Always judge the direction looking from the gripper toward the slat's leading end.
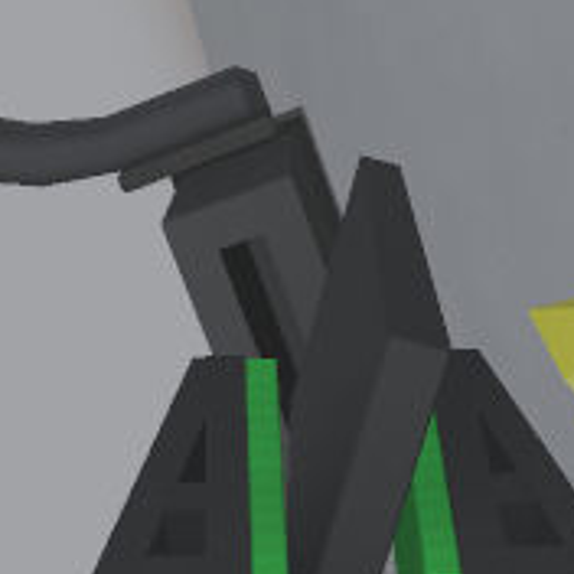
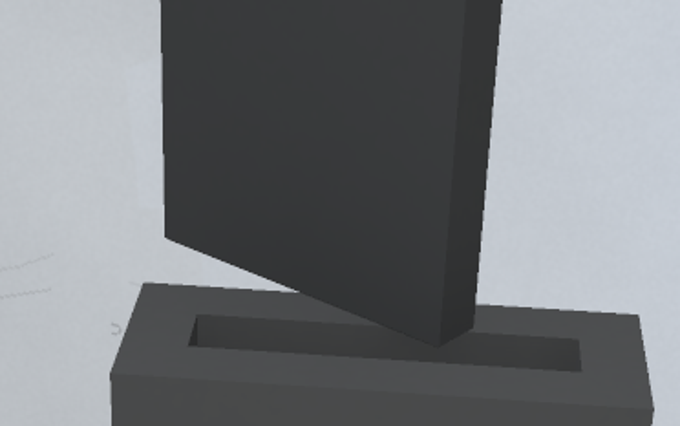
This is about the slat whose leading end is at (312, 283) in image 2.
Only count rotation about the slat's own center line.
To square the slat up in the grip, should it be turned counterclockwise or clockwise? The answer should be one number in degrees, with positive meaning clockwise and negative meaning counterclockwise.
-16

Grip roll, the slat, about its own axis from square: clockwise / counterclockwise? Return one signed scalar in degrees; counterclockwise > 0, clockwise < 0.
-16
